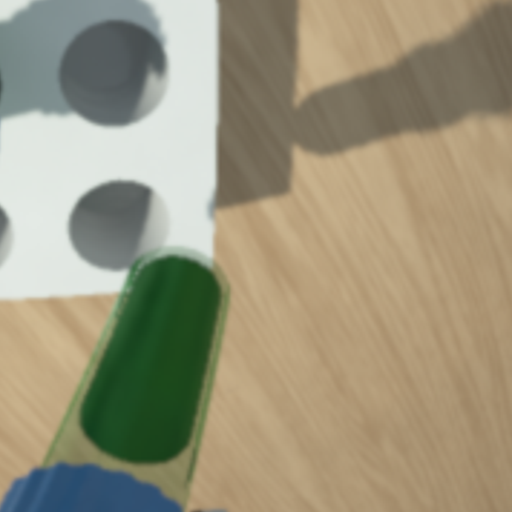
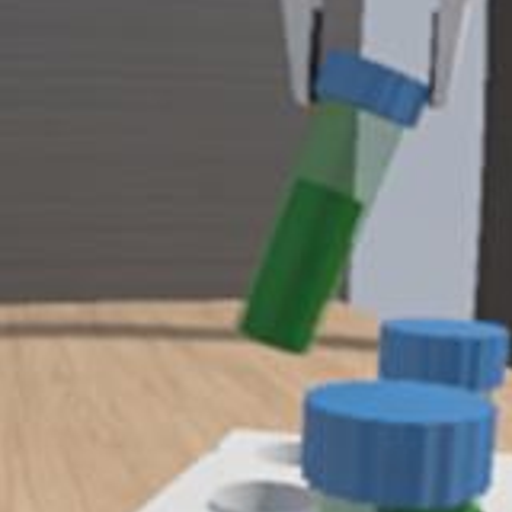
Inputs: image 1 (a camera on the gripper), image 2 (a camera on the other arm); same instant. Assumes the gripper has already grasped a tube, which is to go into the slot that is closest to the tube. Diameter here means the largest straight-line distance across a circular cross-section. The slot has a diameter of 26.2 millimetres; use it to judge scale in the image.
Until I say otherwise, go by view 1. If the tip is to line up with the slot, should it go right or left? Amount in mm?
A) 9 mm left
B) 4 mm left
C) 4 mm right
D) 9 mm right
A
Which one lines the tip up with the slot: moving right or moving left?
left
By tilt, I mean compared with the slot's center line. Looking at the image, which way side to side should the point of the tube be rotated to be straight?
Left
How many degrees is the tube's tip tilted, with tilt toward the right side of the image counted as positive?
19°
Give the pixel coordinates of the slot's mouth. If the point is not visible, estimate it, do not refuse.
(119, 226)
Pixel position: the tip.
(178, 289)
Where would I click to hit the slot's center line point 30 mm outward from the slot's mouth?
(134, 288)
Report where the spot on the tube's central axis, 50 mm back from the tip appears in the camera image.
(125, 452)
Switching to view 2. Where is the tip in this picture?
(272, 339)
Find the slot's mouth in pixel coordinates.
(301, 454)
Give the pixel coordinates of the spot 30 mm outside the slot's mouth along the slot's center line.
(305, 346)
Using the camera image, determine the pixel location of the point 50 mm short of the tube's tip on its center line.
(340, 167)
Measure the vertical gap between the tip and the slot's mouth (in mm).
31 mm
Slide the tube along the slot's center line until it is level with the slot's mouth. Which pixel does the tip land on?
(268, 450)
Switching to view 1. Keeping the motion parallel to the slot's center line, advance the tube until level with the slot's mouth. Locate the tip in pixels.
(156, 225)
